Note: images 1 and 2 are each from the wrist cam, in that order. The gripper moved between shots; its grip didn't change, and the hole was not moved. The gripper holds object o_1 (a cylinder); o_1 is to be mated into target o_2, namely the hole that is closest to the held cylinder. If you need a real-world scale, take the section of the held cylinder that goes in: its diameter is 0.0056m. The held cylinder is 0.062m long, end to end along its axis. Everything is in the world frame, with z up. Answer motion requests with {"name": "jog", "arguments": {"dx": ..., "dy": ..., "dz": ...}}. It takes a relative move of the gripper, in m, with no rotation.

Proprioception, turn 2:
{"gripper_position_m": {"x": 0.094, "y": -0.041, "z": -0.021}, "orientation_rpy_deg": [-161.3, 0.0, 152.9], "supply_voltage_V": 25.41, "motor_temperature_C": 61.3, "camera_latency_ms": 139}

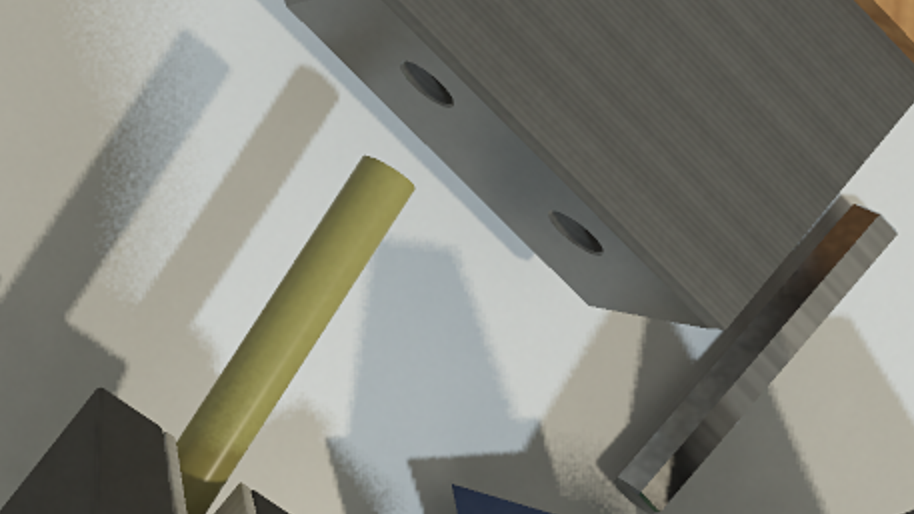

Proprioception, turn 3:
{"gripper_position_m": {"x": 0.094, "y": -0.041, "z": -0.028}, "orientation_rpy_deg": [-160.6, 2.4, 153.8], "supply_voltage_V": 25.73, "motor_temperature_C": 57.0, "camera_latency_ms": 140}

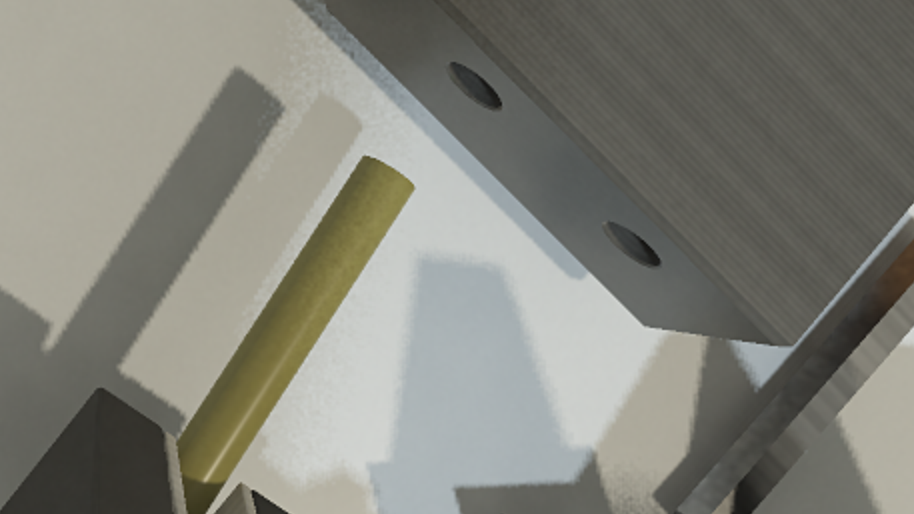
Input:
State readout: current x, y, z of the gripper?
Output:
{"x": 0.094, "y": -0.041, "z": -0.028}
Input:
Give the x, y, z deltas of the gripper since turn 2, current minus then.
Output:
{"x": 0.000, "y": 0.000, "z": -0.007}
